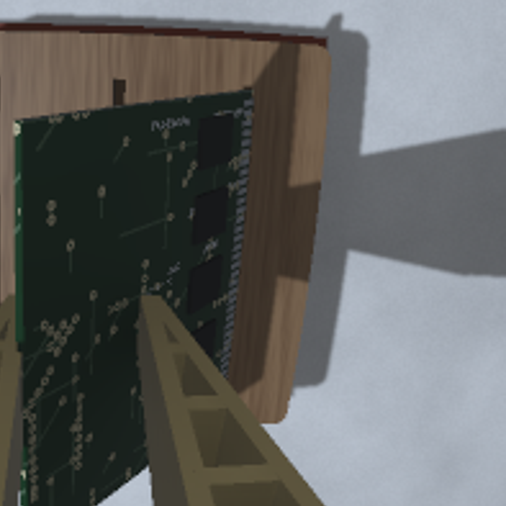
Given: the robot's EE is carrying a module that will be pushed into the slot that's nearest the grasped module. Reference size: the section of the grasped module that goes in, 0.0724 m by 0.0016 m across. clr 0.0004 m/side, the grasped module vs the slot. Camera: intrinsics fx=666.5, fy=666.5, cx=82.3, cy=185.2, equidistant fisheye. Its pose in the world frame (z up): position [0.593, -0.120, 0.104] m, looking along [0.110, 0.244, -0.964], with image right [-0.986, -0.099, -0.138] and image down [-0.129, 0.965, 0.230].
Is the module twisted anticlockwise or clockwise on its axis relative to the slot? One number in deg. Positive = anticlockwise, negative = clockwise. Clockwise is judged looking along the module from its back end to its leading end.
0
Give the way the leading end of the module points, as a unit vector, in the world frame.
[-0.55, -0.05, -0.84]
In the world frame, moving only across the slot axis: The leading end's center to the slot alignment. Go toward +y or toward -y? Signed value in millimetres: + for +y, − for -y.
-0.2
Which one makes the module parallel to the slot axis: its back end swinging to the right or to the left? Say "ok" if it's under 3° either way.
right
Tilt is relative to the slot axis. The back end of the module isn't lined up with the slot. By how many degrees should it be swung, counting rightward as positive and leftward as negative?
+32°
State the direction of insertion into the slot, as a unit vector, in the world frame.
[0.00, 0.00, -1.00]
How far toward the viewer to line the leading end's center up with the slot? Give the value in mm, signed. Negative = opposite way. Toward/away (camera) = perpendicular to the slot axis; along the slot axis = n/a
+0.3
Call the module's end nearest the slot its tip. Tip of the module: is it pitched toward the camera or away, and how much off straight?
Away, 11°
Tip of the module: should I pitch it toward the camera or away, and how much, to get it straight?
Toward, 11°
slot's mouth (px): (235, 257)
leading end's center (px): (237, 260)
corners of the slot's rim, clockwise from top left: (242, 88), (254, 89), (223, 401), (213, 401)
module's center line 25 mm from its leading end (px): (172, 296)
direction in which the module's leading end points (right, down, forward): [0.66, -0.17, 0.73]
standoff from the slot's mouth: 1.0 mm
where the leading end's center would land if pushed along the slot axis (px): (237, 259)
